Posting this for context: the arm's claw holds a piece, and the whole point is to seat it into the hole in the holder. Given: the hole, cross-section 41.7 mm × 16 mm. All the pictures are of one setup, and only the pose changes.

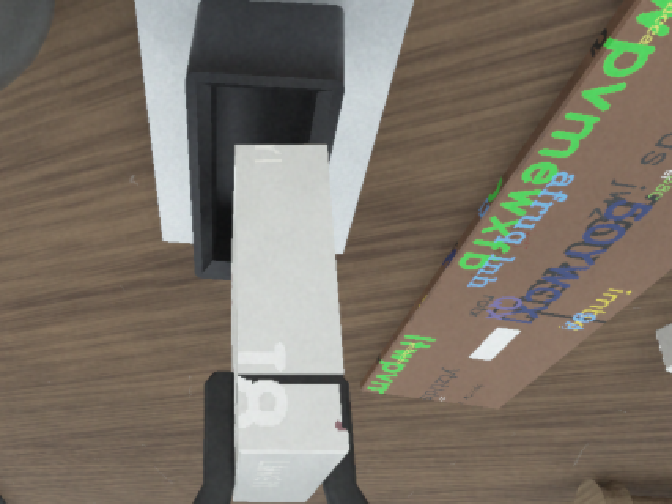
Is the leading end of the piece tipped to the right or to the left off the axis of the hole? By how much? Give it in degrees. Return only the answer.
5 deg left
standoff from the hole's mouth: 3.7 mm

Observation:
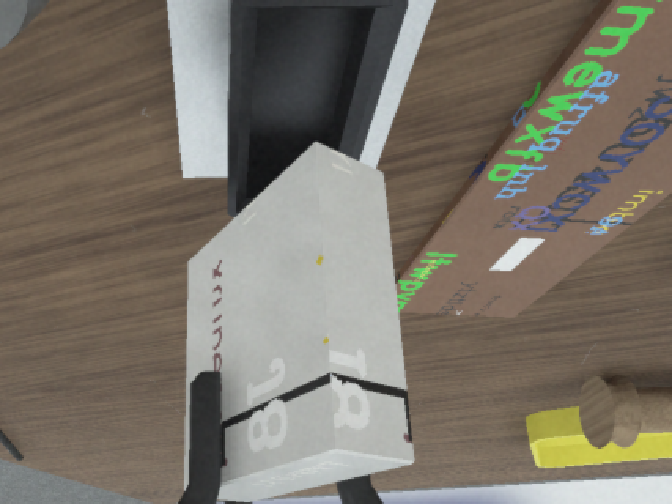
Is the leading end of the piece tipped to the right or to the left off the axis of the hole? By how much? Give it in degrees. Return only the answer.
0 deg
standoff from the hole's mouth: 10.3 mm

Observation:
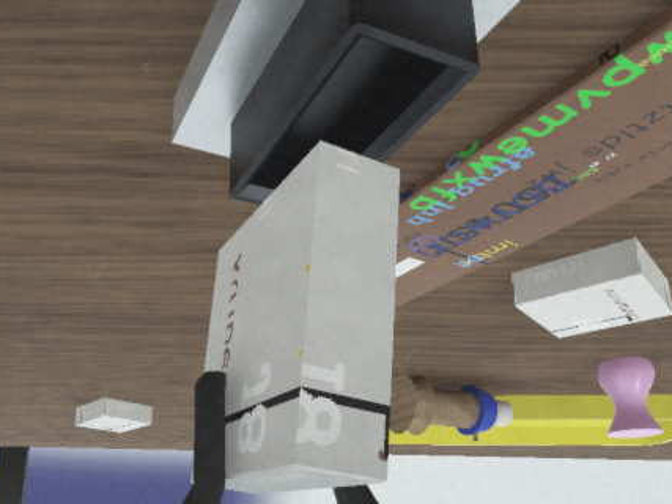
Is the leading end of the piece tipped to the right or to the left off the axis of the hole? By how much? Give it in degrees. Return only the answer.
5 deg right
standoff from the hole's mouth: 16.3 mm

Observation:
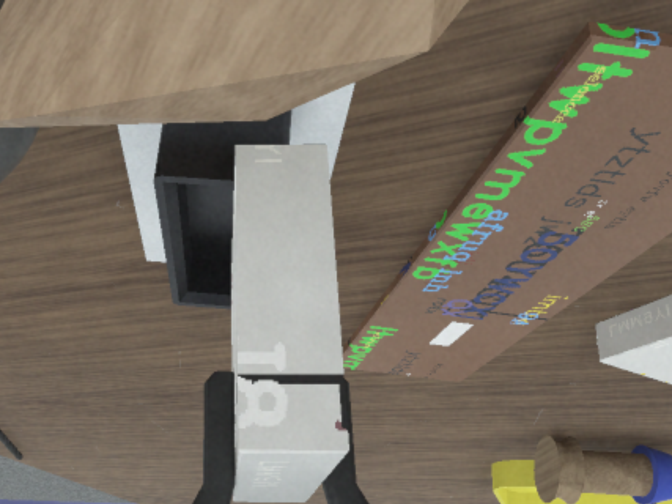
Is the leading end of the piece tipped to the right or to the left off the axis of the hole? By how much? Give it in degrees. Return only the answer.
5 deg left
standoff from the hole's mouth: 3.7 mm

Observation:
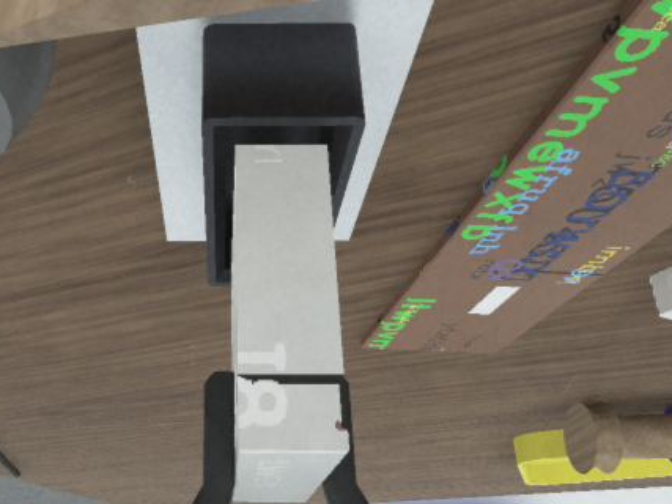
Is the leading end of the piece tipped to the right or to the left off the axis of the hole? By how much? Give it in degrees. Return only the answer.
0 deg
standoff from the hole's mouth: 0.2 mm

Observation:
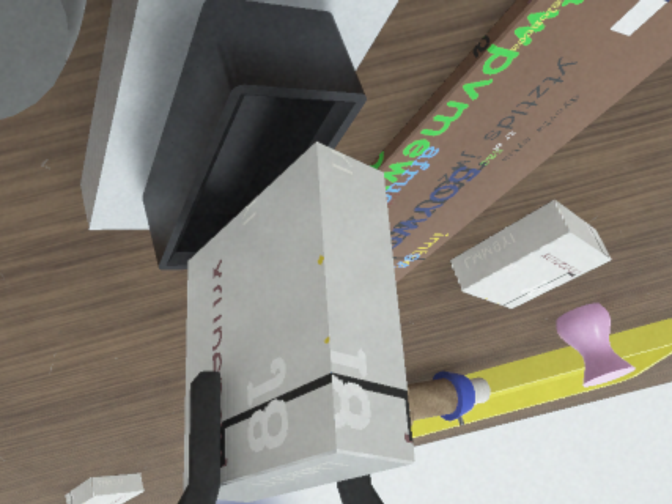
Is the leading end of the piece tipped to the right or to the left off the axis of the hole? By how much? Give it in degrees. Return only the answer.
13 deg right
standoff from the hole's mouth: 7.3 mm

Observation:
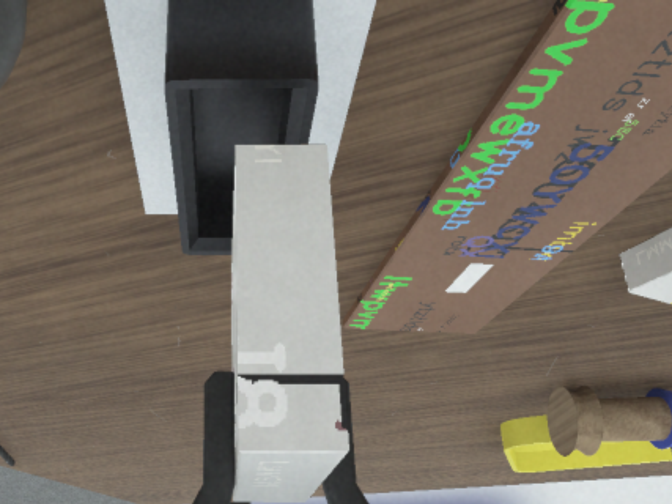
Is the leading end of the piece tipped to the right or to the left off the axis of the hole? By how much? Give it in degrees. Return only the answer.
0 deg
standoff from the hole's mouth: 9.2 mm

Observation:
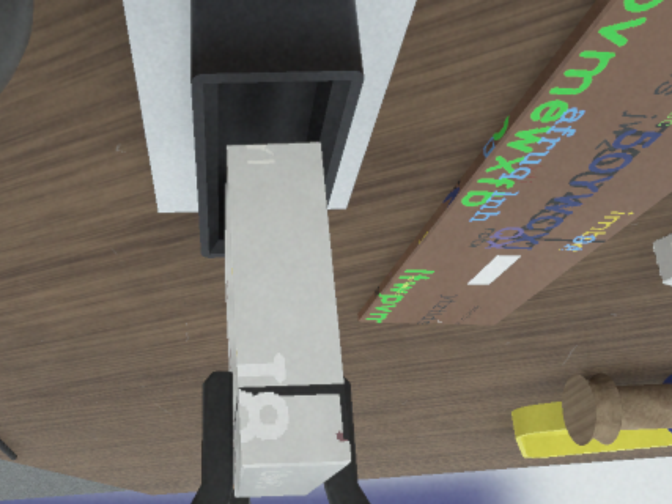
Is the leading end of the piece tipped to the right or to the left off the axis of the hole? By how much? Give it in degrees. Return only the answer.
1 deg left
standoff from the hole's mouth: 3.3 mm
